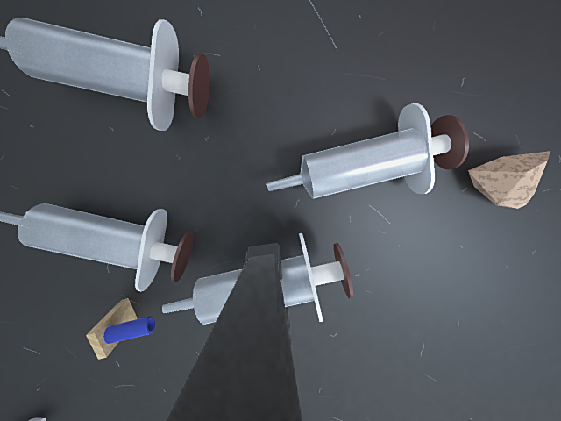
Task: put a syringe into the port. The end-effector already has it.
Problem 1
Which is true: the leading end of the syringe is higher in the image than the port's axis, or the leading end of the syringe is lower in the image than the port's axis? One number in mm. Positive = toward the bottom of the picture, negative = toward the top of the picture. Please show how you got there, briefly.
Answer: Tip at (164, 309), port at (150, 324)
Gap along the axis ≈ 10.7 mm
Pushed straight in, it lands at (142, 314)
Its miss has a component of 12.4 px toward the top of the picture
Scale that way ≈ 2.19 px/mm
Offset = 12.4 / 2.19 = 5.7 mm
Answer: -5.7
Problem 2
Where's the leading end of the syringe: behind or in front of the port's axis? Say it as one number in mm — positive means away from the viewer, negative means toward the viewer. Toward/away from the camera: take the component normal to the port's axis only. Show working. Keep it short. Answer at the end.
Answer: Tip at (164, 309), port at (150, 324)
Gap along the axis ≈ 10.7 mm
Pushed straight in, it lands at (142, 314)
Its miss has a component of 7.6 px toward the viewer
Scale that way ≈ 1.28 px/mm
Offset = 7.6 / 1.28 = 5.9 mm
Answer: -5.9
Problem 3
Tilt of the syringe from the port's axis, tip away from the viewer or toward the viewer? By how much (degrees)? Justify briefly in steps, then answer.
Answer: If it were straight, the syringe would be seen about 61° from end-on
It's seen about 59° from end-on
Its rear end leans 61 - 59 = 2° toward the viewer, so its tip points away from the viewer
Answer: away, 2°
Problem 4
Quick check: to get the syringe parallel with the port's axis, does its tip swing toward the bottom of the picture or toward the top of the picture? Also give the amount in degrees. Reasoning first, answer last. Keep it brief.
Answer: Tip at (164, 309)
50 mm back along its center line: (265, 286)
If it were straight, that would be at (265, 284)
The difference has a component of 2.3 px toward the bottom of the picture
At about 2.21 px/mm, that's 2.3 / 2.21 = 1.0 mm
Its rear end leans asin(1.0 / 50) = 1° that way, so its tip points toward the top of the picture
Answer: down, 1°
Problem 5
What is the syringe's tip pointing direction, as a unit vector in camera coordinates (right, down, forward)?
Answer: [-0.97, 0.23, 0.05]
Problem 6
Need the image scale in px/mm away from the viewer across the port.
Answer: 1.2
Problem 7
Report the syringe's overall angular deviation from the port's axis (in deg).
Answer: 2°
